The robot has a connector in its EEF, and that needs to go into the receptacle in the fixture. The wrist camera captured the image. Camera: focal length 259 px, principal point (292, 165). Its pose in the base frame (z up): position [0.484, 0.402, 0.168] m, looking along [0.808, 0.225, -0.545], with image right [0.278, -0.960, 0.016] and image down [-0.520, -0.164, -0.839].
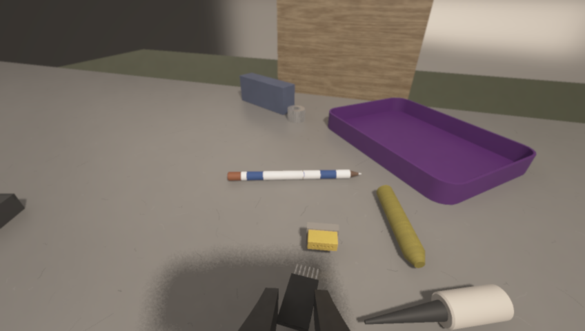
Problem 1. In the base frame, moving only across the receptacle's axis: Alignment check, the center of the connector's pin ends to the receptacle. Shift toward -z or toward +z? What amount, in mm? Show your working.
Move to the right ≈ 9.1 mm, along [0.19, -0.98, 0.05]
Move away from the viewer ≈ 8.2 mm, along [0.01, -0.05, -1.00]
z: 9.1 × 0.05 + 8.2 × -1.0 = -7.7 mm
Answer: 7.7 mm -z

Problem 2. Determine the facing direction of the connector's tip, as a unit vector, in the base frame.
[1.00, 0.01, 0.00]

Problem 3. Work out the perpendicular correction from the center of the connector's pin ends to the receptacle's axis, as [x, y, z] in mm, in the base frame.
[1.8, -9.3, -7.7]

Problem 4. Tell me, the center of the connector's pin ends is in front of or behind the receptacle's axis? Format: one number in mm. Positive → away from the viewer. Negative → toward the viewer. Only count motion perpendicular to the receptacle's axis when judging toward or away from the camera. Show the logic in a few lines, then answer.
Tip at (307, 266), receptacle at (322, 246)
Gap along the axis ≈ 22.7 mm
Pushed straight in, it lands at (309, 237)
Its miss has a component of 8.1 px toward the viewer
Scale that way ≈ 0.99 px/mm
Offset = 8.1 / 0.99 = 8.2 mm
Answer: -8.2

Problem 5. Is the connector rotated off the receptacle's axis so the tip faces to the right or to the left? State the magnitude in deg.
10° right

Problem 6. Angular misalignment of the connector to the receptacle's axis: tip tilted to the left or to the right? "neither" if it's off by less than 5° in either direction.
right

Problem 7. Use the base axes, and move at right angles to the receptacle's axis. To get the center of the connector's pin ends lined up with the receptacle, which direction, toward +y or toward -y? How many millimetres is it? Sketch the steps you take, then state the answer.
Move to the right ≈ 9.1 mm, along [0.19, -0.98, 0.05]
Move away from the viewer ≈ 8.2 mm, along [0.01, -0.05, -1.00]
y: 9.1 × -0.98 + 8.2 × -0.05 = -9.3 mm
Answer: 9.3 mm -y

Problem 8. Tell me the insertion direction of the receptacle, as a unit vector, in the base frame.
[0.98, 0.19, 0.00]

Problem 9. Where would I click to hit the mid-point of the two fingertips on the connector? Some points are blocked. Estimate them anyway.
(296, 300)

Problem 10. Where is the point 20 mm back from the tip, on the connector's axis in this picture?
(299, 297)

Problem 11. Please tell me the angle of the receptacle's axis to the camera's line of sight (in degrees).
50

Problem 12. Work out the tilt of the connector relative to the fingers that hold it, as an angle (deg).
35

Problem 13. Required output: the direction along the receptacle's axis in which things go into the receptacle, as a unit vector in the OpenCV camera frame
[0.09, -0.54, 0.84]

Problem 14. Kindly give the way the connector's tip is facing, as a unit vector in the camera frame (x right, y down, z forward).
[0.27, -0.52, 0.81]

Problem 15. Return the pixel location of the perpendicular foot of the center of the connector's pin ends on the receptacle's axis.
(322, 276)
